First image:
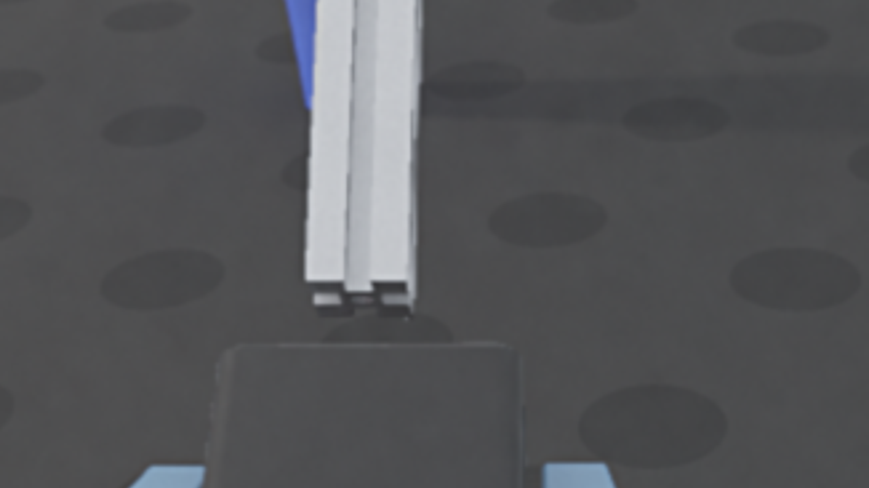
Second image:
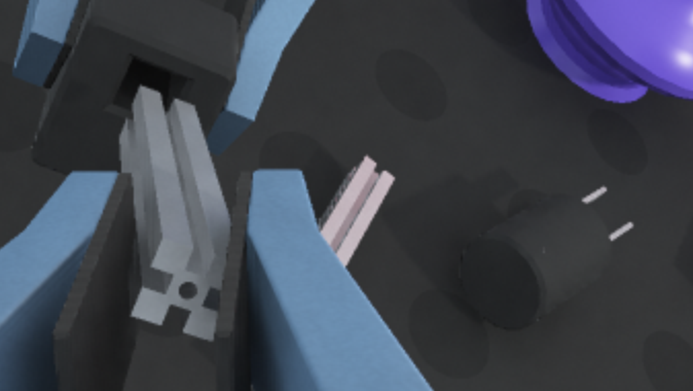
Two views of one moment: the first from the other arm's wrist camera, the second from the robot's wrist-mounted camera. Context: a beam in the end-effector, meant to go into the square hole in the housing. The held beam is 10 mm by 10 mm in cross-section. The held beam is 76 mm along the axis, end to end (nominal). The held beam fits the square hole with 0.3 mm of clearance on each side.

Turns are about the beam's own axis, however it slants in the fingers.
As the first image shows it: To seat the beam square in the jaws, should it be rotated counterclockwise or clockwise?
clockwise
